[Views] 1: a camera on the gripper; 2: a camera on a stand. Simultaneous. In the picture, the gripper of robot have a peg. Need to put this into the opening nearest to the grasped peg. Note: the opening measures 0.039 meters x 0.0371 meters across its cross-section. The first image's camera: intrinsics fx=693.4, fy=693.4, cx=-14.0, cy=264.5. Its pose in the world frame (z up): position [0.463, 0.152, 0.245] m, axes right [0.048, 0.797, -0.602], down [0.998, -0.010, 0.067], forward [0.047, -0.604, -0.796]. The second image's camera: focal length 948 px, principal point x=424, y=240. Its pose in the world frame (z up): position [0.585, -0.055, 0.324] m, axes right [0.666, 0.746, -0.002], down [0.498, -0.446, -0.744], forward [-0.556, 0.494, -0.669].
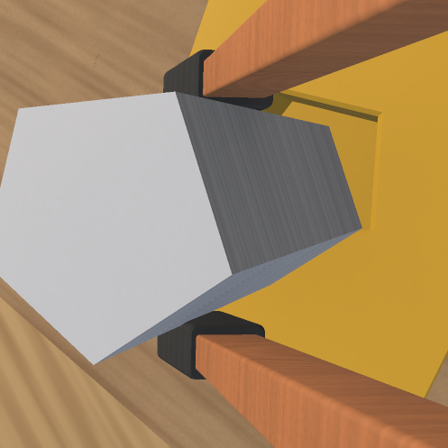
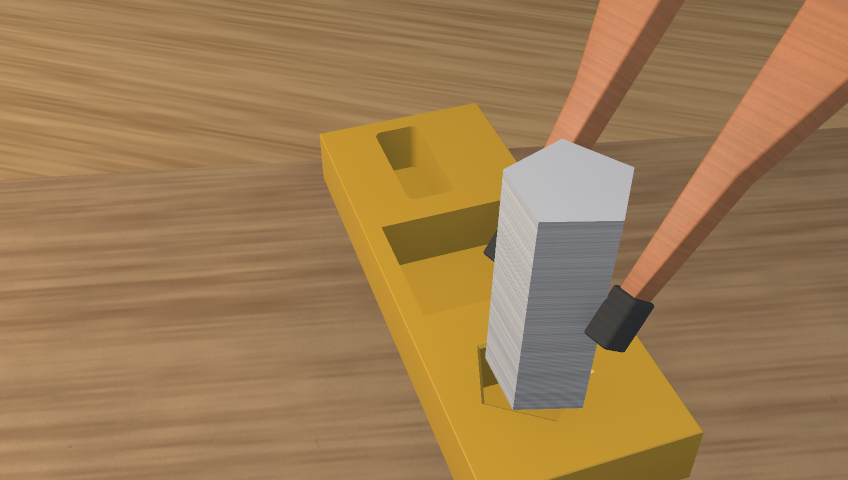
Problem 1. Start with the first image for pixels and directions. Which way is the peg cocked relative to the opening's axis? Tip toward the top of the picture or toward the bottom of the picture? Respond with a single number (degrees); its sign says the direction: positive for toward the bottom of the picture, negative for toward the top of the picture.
-2.4
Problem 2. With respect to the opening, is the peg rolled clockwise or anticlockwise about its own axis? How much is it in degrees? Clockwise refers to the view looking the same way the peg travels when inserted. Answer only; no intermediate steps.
anticlockwise, 19.4°
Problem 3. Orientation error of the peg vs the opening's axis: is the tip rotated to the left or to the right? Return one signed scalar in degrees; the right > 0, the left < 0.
0.6
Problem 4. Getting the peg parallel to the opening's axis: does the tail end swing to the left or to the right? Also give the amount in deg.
right, 0.6°
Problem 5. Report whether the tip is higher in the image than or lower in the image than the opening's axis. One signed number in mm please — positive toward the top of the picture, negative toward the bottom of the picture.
-6
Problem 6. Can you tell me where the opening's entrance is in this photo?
x=291, y=173
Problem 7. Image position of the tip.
x=271, y=200
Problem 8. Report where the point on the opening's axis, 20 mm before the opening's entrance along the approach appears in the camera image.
x=267, y=169
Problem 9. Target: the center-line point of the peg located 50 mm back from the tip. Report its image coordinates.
x=185, y=210
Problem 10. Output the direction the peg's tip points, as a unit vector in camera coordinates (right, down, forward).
[0.61, -0.11, 0.79]
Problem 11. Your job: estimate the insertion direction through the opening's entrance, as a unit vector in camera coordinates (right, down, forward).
[0.60, -0.07, 0.80]
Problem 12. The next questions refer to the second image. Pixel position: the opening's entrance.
x=531, y=372
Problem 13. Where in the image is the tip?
x=541, y=370
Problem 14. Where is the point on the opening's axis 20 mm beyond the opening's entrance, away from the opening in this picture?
x=535, y=333
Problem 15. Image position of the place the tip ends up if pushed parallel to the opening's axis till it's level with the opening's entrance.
x=539, y=386
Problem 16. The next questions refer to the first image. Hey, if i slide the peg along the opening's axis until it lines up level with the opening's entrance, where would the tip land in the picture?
x=281, y=200
